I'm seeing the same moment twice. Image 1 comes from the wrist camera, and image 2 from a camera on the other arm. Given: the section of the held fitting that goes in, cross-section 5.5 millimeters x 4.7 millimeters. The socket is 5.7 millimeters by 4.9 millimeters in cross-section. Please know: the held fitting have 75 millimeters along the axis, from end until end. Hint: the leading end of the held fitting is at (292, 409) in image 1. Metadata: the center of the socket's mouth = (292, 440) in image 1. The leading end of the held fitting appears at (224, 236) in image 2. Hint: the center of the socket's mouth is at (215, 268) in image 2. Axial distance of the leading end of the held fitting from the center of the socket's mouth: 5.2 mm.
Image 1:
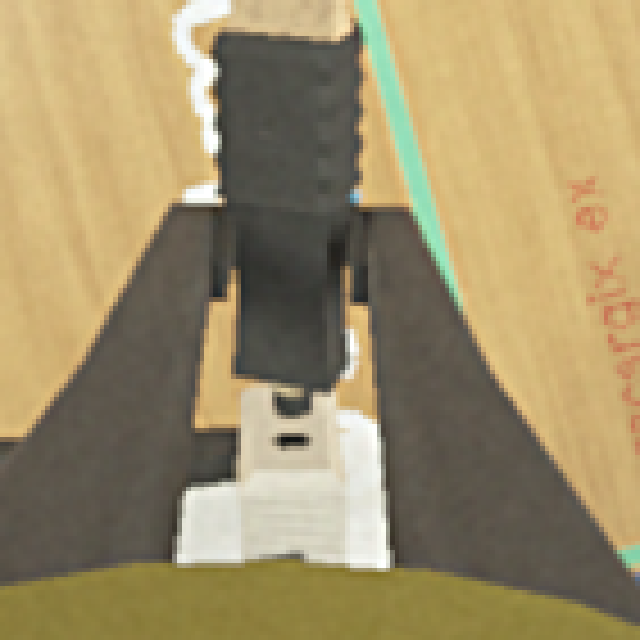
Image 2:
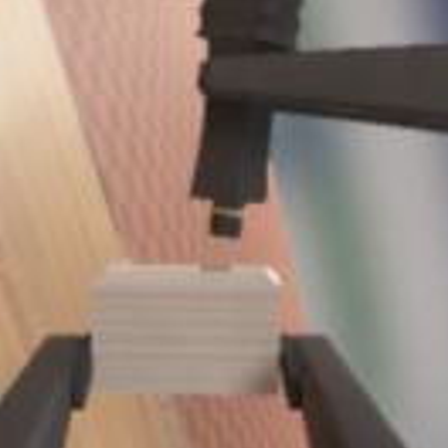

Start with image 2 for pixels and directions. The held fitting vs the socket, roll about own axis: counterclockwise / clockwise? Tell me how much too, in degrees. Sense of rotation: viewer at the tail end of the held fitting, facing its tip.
Clockwise, 23°

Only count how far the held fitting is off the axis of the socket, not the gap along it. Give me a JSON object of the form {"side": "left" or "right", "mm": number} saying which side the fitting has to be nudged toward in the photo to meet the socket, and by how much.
{"side": "left", "mm": 1}

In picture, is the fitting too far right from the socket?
Yes

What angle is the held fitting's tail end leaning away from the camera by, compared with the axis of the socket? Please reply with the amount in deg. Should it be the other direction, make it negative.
0

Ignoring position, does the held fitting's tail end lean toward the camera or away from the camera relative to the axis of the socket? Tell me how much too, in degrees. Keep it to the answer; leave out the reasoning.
0°
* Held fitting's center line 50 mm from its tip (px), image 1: (288, 36)
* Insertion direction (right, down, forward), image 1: [0.01, 0.96, 0.29]
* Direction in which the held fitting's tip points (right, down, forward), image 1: [0.00, 0.92, 0.40]
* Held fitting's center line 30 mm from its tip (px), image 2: (246, 53)
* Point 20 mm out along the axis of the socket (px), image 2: (217, 145)
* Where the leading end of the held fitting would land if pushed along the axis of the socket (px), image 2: (223, 268)
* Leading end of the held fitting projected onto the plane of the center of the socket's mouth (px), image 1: (292, 445)
